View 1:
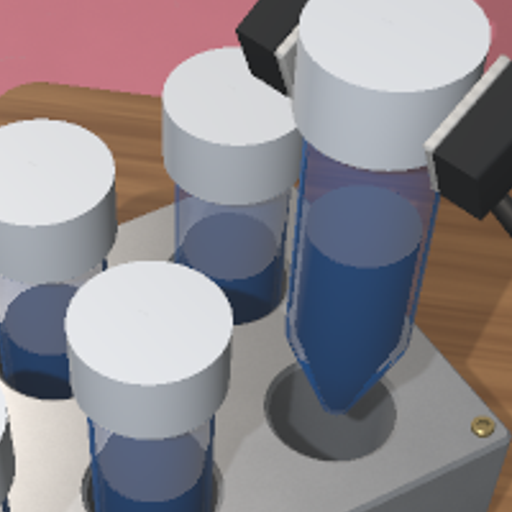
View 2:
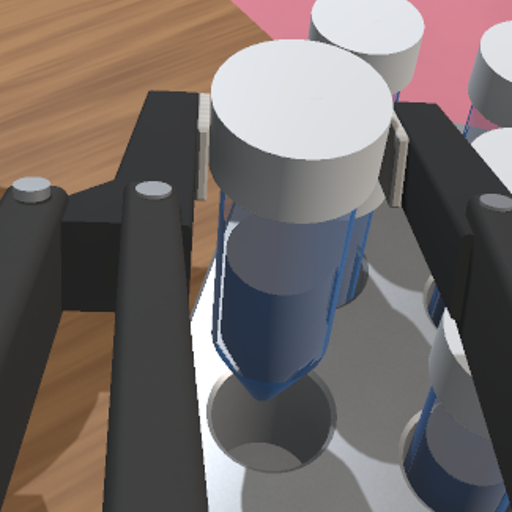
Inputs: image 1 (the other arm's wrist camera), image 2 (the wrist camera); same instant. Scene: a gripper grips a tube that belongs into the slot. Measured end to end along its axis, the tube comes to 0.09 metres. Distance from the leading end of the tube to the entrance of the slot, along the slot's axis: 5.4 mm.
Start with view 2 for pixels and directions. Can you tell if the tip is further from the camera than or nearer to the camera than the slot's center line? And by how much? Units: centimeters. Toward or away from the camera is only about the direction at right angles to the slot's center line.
0.2 cm further

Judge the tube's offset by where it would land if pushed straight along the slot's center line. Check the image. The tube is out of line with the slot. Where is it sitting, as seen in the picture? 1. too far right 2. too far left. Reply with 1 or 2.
2

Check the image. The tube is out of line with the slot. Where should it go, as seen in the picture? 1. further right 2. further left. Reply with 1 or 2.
1
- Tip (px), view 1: (336, 404)
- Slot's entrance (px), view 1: (333, 407)
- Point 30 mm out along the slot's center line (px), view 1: (348, 309)
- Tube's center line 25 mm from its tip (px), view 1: (349, 321)
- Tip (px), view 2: (262, 389)
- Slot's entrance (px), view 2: (271, 411)
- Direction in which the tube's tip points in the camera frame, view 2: [-0.10, 0.73, 0.68]
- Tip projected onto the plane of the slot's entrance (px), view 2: (260, 401)
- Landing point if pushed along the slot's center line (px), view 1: (333, 420)
